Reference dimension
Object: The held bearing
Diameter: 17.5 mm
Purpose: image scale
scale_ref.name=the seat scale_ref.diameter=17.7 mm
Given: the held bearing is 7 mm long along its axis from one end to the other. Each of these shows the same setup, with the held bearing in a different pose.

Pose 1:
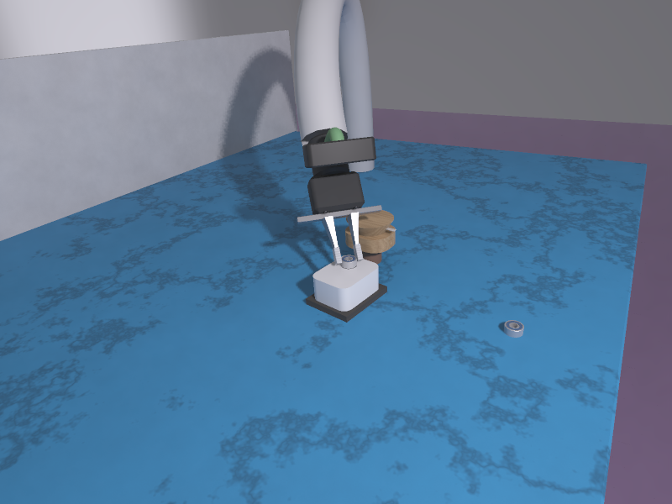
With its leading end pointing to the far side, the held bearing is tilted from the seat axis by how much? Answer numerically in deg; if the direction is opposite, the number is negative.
0
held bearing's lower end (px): [348, 264]
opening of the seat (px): [349, 265]
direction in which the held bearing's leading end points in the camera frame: [0.05, 0.89, 0.45]

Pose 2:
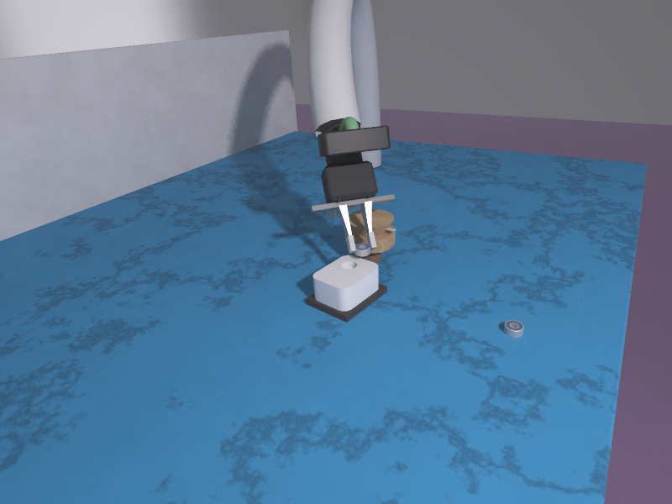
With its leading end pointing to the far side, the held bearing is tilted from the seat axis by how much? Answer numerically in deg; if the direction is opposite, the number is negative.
0
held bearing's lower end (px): [362, 252]
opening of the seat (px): [349, 265]
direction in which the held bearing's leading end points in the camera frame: [0.05, 0.89, 0.46]

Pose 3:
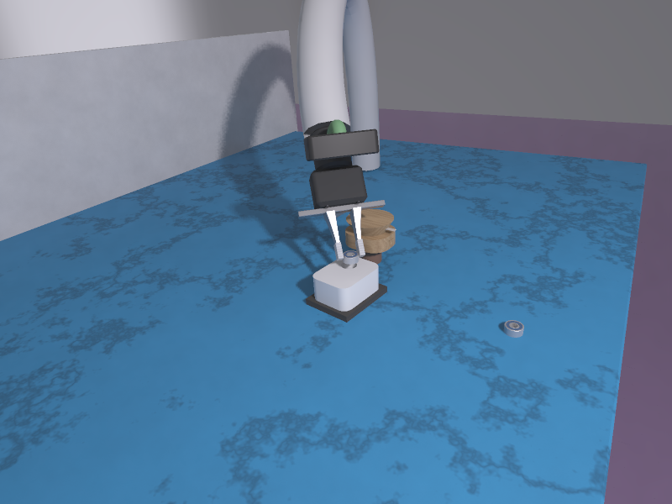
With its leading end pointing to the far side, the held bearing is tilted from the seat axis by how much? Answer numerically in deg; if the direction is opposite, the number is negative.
0
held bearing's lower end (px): [350, 260]
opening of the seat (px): [349, 265]
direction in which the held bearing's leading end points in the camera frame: [0.05, 0.89, 0.46]

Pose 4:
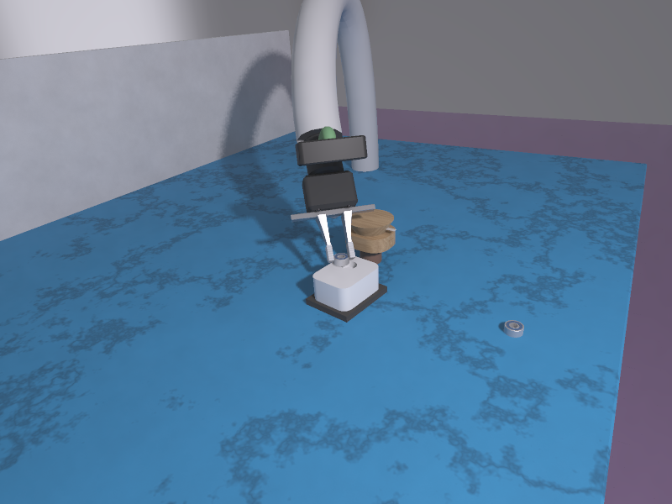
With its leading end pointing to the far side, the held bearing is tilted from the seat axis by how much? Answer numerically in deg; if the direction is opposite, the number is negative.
-2
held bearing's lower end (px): [341, 262]
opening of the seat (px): [349, 265]
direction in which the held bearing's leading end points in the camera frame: [0.02, 0.90, 0.43]

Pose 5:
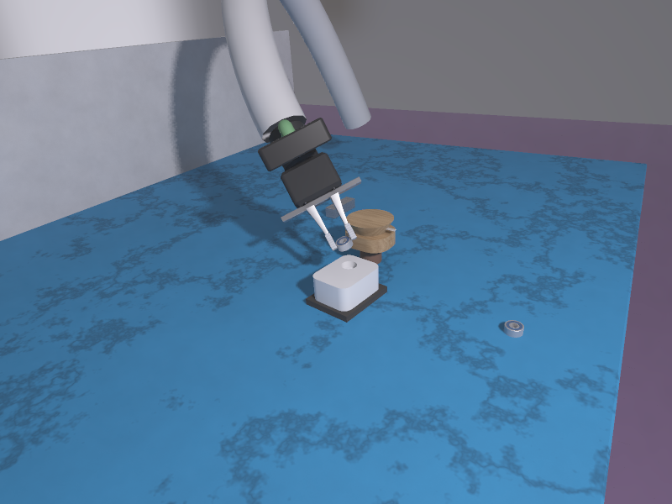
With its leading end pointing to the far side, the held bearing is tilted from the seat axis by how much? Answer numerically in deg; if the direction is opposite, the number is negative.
8
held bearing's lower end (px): [345, 246]
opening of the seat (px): [349, 265]
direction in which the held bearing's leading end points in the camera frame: [0.39, 0.75, 0.53]

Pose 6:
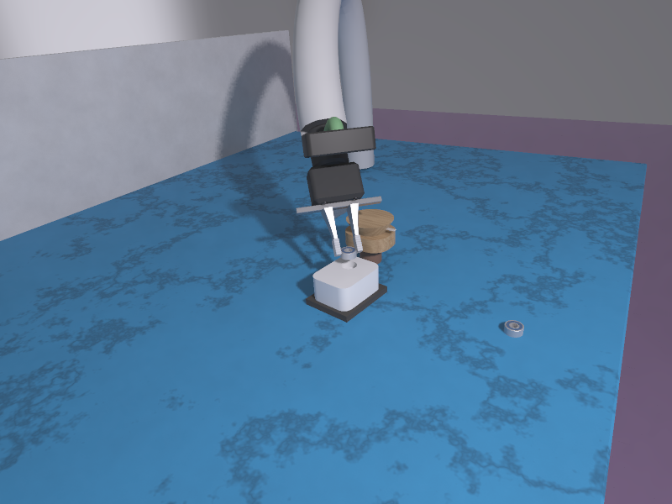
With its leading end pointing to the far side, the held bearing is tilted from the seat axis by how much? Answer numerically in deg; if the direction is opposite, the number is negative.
0
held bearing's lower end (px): [348, 256]
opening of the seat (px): [349, 265]
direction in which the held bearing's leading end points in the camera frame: [0.05, 0.89, 0.46]

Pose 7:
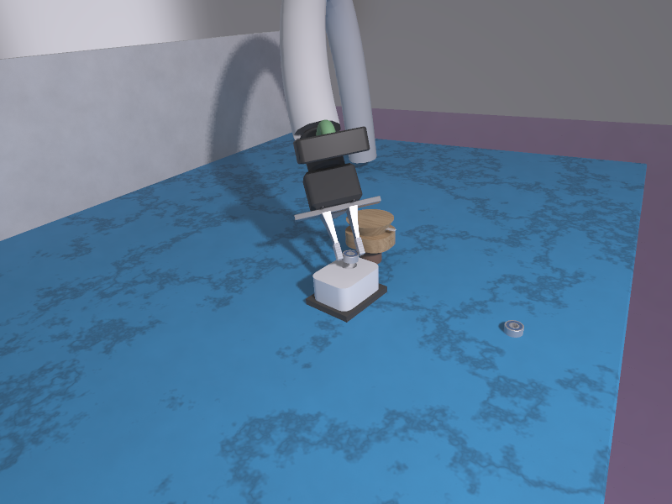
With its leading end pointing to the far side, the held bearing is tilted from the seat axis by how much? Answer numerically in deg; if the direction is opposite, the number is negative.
-2
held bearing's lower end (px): [350, 259]
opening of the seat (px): [349, 265]
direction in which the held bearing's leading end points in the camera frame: [-0.04, 0.90, 0.43]

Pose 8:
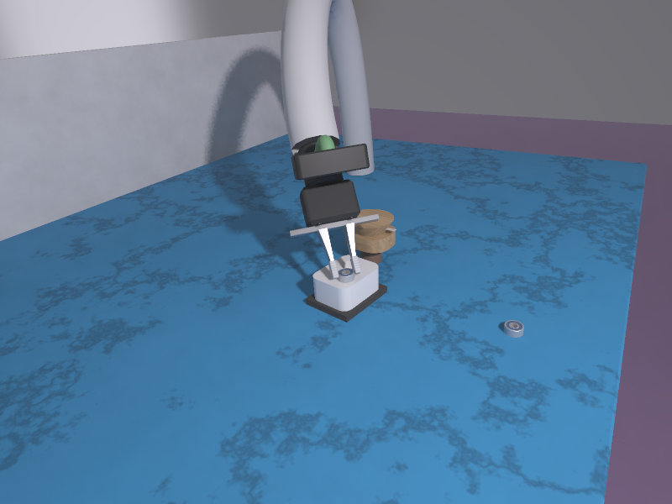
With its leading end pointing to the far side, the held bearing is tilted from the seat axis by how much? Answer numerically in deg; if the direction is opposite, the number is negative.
1
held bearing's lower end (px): [346, 278]
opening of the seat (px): [349, 265]
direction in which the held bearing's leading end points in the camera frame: [0.10, 0.88, 0.47]
